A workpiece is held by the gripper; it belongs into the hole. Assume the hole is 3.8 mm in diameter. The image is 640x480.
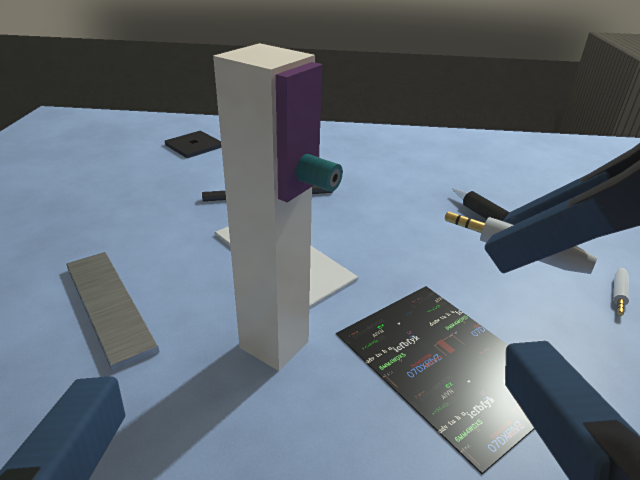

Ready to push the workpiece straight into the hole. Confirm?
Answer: Yes. It's lined up and straight, so guide it straight in.
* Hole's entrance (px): (335,178)
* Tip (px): (445,215)
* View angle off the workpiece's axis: 75°
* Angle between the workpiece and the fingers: 47°
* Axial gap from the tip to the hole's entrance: 46.3 mm
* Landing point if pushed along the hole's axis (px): (335,177)
